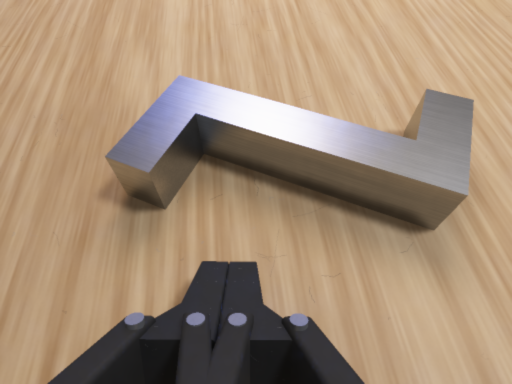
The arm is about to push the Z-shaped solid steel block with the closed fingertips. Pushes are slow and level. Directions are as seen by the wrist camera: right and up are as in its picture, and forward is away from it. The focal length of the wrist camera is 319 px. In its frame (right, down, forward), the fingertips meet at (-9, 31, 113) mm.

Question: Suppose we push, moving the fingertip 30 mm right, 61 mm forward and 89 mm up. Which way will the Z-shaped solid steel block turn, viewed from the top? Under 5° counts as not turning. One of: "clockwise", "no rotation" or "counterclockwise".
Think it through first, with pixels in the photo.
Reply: The push goes from (229, 279) to (293, 85).
In the photo, it goes mostly up.
The center of mass is at (298, 147). Projected to the push's height, it's at (297, 152).
The push's line passes left of the center of mass.
Pushing up, left of the center of mass, turns it clockwise.
Answer: clockwise

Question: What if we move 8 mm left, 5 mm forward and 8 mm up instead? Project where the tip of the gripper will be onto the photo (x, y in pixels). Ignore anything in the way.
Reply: (207, 254)
